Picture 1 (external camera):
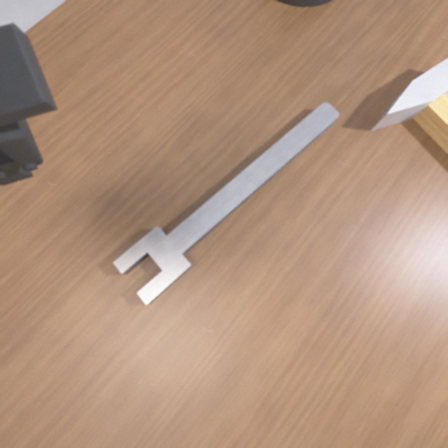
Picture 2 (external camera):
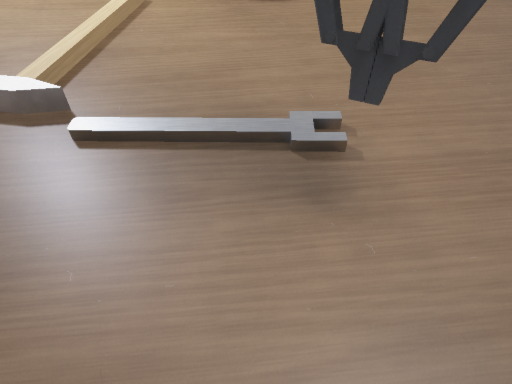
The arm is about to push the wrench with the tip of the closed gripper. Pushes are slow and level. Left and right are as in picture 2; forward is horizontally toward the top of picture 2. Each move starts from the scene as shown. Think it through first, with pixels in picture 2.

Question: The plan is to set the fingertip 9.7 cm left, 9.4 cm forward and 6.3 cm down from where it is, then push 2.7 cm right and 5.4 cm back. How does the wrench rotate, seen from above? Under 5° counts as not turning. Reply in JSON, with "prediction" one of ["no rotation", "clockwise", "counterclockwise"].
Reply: Center of mass: (219, 129)
Path: (195, 107) to (226, 152)
Looking along the push, its line passes 0.5 cm right of the center of mass.
Pushing on the right turns it counterclockwise.
Answer: {"prediction": "counterclockwise"}

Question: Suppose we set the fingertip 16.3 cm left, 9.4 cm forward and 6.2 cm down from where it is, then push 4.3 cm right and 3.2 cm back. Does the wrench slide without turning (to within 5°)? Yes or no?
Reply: Center of mass: (219, 129)
Path: (109, 107) to (157, 132)
Looking along the push, its line passes 2.8 cm right of the center of mass.
Pushing on the right turns it counterclockwise.
Answer: No

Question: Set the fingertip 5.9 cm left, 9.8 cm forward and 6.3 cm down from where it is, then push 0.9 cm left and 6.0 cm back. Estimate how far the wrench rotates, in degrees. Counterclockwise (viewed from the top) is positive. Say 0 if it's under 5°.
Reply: Center of mass: (219, 129)
Path: (246, 104) to (230, 154)
Looking along the push, its line passes 1.3 cm left of the center of mass.
Pushing on the left turns it clockwise.
Answer: -24

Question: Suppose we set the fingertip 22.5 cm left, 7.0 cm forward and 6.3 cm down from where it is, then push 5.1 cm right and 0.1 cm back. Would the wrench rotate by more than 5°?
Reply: Center of mass: (219, 129)
Path: (14, 127) to (84, 128)
Looking along the push, its line passes 0.1 cm left of the center of mass.
That leaves almost no lever to turn it.
Answer: No

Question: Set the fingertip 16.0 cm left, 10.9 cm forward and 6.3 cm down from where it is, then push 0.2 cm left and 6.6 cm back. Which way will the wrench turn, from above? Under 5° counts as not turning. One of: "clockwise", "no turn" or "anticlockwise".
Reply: Center of mass: (219, 129)
Path: (118, 98) to (90, 150)
Looking along the push, its line passes 8.4 cm right of the center of mass.
Pushing on the right turns it counterclockwise.
Answer: anticlockwise

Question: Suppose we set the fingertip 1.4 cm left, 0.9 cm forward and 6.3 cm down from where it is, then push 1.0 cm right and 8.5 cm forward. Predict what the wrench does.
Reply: Center of mass: (219, 129)
Path: (318, 184) to (318, 107)
Looking along the push, its line passes 7.0 cm right of the center of mass.
Pushing on the right turns it counterclockwise.
Answer: It slides, and turns counterclockwise by about 30° (seen from above).
